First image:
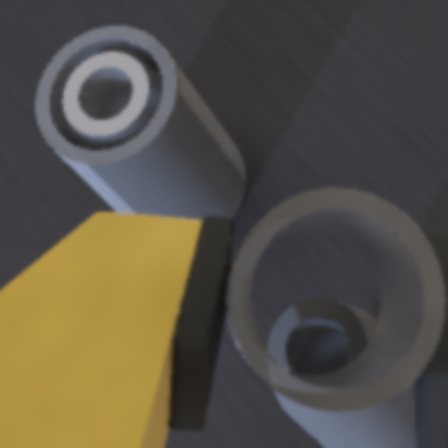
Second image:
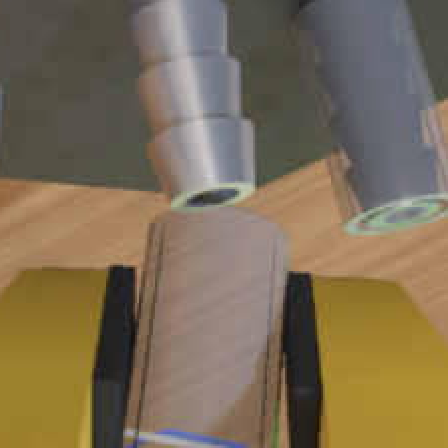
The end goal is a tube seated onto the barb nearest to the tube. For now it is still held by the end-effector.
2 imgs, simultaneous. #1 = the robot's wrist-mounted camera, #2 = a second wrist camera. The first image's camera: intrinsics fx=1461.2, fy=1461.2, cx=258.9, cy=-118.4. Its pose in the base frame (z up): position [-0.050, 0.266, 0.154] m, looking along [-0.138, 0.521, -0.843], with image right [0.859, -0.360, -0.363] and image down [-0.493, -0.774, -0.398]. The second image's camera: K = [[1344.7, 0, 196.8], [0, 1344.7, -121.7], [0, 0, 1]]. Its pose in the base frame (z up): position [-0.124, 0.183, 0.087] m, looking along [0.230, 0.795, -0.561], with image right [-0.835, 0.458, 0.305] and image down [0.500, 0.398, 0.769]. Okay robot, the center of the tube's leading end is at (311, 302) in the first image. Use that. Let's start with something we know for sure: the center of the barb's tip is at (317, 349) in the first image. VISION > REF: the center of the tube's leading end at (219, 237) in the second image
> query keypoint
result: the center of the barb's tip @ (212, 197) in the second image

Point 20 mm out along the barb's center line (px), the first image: (255, 278)
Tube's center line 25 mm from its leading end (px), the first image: (337, 297)
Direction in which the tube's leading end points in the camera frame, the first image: [-0.03, 0.29, 0.96]
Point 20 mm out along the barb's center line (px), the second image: (258, 420)
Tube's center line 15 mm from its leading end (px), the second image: (203, 393)
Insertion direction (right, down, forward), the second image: [-0.20, -0.86, 0.48]
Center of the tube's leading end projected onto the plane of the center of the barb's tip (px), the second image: (212, 206)
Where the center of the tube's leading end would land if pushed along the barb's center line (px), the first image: (319, 312)
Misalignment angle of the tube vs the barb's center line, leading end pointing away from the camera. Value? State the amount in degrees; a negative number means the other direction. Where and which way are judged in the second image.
15
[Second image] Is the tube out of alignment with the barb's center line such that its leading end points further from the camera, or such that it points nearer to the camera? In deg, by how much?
Further, 15°
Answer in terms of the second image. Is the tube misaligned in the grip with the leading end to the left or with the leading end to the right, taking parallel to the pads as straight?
Right
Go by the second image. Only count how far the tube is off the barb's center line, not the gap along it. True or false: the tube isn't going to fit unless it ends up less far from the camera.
True
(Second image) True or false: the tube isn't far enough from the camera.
False
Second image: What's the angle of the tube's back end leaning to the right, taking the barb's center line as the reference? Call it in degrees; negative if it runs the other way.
-16
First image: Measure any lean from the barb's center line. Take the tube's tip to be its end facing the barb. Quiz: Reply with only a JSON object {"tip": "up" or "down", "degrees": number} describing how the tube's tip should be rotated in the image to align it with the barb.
{"tip": "down", "degrees": 15}
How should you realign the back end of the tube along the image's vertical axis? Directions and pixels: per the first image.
Tilt it up
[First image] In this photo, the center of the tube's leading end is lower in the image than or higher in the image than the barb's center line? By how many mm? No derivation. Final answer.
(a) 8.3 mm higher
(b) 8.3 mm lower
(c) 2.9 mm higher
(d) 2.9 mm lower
c
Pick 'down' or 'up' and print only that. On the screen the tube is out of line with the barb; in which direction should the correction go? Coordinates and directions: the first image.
down
